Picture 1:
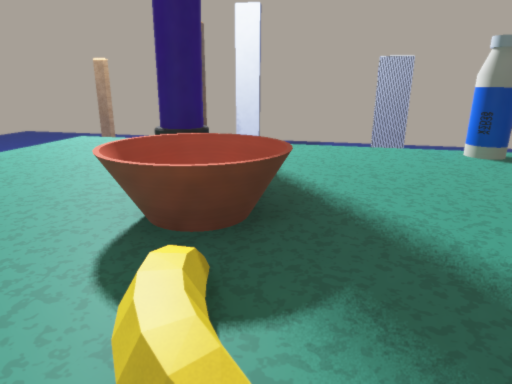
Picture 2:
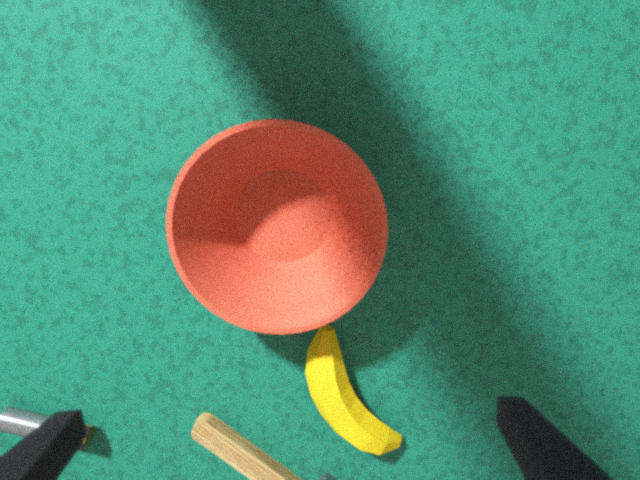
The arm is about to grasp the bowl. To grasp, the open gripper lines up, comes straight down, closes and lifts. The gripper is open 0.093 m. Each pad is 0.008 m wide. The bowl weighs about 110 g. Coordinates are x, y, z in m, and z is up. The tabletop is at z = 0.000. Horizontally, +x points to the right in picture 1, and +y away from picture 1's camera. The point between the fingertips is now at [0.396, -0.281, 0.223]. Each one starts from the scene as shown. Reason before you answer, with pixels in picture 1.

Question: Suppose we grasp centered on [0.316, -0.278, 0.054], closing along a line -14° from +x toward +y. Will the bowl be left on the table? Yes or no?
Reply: Open fingertips: [53, 132] and [173, 137]
Their height above the table: 0.054 m
Way in: clear.
Between the pads: nothing. They close 0.006 m short of it.
Answer: Yes

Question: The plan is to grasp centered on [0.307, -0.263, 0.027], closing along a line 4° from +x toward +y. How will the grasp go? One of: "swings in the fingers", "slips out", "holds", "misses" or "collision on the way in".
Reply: Open fingertips: [44, 169] and [172, 168]
Their height above the table: 0.027 m
Way in: clear.
The fingers overlap it by 0.021 m from their tips.
Width at the pads: 0.020 m
Once gripped, the pads press on it about 20° from head-on.
Weight: about 110 g
Center of mass: [198, 183], 0.057 m horizontally from the middle of where it's gripped
That's more twist than the pads can resist.
Answer: swings in the fingers
